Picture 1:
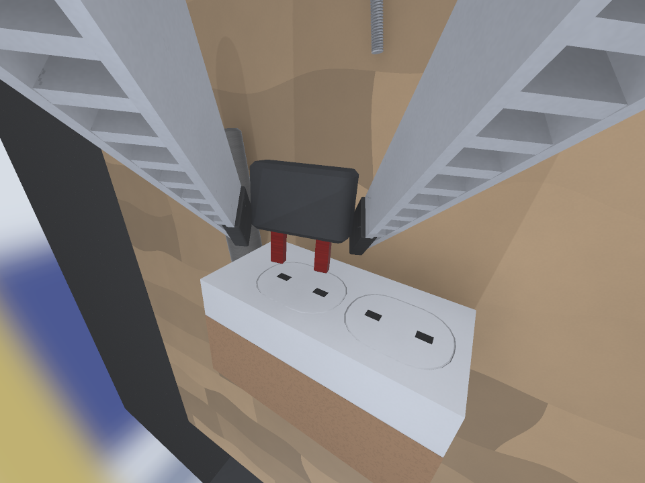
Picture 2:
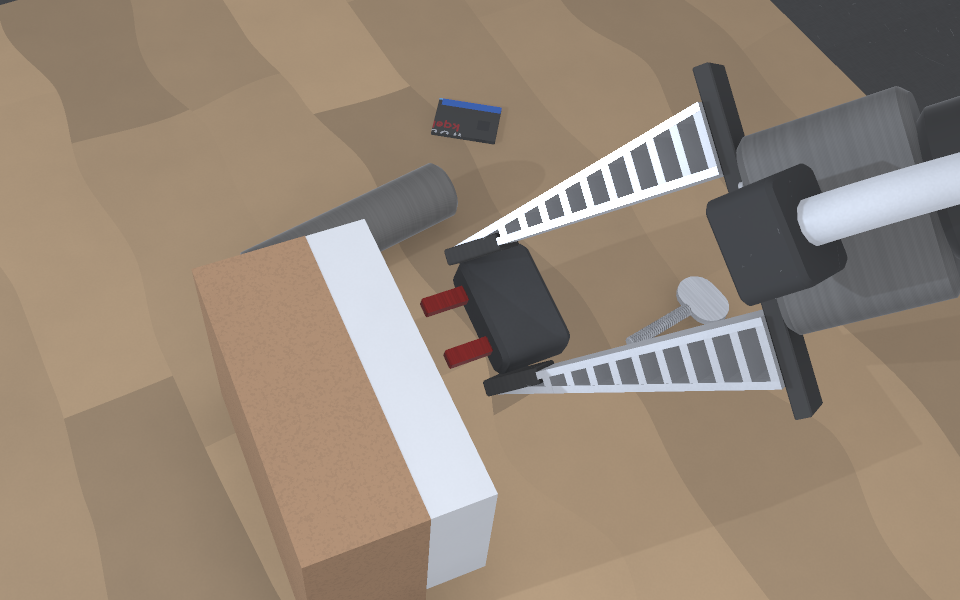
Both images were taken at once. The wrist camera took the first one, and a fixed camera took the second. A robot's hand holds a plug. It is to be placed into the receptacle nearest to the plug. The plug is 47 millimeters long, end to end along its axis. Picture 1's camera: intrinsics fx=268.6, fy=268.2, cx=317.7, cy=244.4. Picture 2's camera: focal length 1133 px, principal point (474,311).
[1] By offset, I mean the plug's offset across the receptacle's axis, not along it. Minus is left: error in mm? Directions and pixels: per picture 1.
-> -2 mm

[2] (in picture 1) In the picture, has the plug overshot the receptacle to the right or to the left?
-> It has overshot to the left.

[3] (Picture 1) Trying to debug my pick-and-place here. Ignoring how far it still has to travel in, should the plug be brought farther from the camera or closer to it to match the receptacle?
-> Farther

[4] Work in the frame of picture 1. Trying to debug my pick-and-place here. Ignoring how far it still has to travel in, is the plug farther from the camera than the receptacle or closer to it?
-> Closer

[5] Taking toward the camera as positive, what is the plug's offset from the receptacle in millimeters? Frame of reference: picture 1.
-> 1 mm

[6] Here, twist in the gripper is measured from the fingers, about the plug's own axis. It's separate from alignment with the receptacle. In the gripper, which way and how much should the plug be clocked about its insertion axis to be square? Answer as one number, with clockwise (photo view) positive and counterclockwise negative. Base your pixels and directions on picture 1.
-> -20°

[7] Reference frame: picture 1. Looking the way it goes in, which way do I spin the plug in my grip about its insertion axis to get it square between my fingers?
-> Counterclockwise

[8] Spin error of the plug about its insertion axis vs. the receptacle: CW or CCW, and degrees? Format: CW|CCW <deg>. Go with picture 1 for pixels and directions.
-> CCW 13

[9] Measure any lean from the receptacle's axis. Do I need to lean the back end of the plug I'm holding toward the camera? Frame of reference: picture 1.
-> Yes.

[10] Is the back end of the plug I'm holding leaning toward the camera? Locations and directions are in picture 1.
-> No.

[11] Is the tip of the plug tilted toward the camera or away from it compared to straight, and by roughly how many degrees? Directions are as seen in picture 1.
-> Toward the camera, 5°
